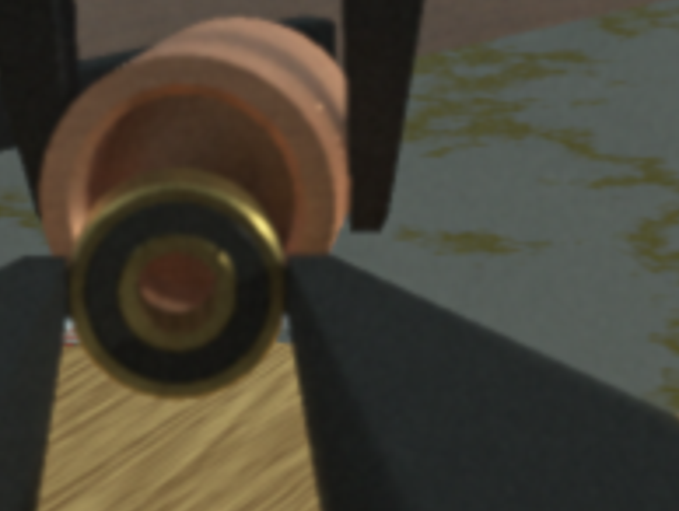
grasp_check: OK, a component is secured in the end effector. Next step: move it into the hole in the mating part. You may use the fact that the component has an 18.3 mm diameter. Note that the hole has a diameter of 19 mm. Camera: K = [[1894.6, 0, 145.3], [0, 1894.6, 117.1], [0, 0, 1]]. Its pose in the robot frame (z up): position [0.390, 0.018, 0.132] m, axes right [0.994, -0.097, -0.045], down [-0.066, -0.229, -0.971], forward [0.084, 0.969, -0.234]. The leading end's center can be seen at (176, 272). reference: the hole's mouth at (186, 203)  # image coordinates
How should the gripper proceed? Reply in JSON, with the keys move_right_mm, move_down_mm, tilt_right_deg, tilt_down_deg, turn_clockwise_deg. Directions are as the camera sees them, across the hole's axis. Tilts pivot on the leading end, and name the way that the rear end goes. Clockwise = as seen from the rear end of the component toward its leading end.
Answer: {"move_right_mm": 0.3, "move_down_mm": -5.5, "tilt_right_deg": -10, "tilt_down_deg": 0, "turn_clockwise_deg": 0}
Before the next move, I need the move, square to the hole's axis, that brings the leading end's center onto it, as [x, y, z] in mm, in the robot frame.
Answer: [0.6, 0.4, 5.5]
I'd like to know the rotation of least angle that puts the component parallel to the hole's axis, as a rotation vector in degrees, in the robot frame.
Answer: [0, -1, -10]
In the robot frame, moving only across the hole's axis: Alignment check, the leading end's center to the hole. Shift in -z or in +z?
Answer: +z
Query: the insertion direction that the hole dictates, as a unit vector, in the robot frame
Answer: [0.28, 0.96, -0.09]
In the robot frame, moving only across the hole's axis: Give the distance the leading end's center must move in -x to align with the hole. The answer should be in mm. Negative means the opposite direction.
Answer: -1
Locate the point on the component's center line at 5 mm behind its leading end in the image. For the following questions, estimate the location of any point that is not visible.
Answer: (176, 285)
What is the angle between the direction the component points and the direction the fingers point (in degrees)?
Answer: 0
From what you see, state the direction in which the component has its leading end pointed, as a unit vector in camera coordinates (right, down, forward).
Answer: [0.01, -0.14, 0.99]
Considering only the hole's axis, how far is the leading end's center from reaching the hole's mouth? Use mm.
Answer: Can't tell exactly when looking along the axis: roughly 0 to 12 mm. A look from the side would settle it.
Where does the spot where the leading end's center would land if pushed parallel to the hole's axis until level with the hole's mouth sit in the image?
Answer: (182, 264)
